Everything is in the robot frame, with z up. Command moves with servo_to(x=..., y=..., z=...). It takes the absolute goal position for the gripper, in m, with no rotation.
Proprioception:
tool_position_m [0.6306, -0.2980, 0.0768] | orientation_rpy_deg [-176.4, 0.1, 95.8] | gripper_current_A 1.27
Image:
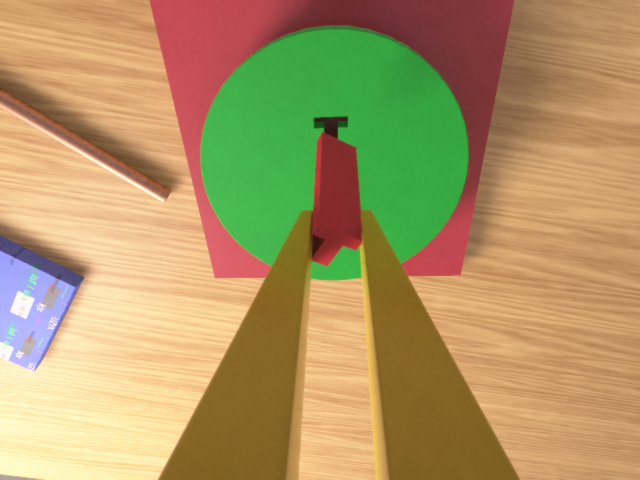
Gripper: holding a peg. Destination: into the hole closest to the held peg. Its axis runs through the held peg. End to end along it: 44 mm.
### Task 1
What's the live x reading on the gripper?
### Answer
0.6306 m
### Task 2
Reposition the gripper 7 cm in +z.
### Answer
servo_to(x=0.6306, y=-0.2980, z=0.1468)
